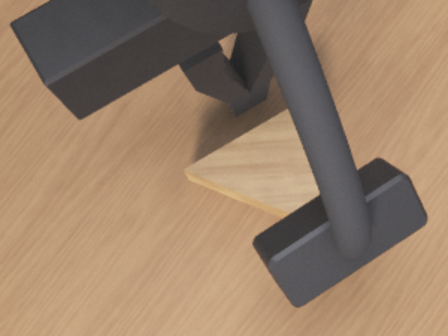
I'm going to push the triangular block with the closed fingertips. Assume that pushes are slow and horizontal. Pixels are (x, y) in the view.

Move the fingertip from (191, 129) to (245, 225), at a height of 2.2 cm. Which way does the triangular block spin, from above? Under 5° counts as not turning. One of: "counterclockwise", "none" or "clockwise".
counterclockwise
